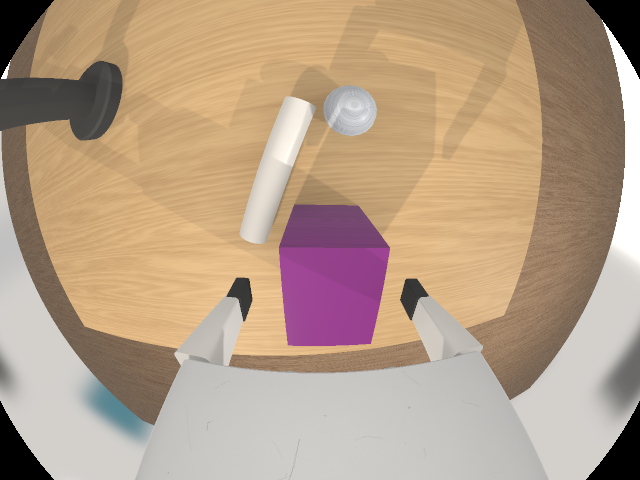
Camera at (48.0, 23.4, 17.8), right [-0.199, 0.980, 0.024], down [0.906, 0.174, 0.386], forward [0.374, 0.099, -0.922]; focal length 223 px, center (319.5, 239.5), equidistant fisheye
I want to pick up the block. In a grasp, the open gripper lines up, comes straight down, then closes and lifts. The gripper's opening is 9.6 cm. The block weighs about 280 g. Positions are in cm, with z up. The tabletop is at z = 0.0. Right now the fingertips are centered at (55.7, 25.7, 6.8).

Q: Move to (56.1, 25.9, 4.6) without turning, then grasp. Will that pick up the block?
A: Yes

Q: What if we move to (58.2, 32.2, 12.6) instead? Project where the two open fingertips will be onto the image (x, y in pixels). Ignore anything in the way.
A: (352, 405) and (490, 374)

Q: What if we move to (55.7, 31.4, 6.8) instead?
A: (340, 304) and (464, 295)

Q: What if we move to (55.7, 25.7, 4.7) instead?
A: (258, 272) and (392, 273)

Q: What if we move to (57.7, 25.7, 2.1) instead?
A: (263, 276) and (375, 277)

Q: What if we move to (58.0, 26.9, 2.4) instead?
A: (275, 284) and (387, 284)

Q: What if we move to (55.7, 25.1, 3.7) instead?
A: (253, 264) and (382, 265)

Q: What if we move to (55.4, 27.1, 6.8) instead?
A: (272, 290) and (420, 288)

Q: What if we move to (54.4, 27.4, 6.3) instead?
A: (280, 273) and (427, 272)
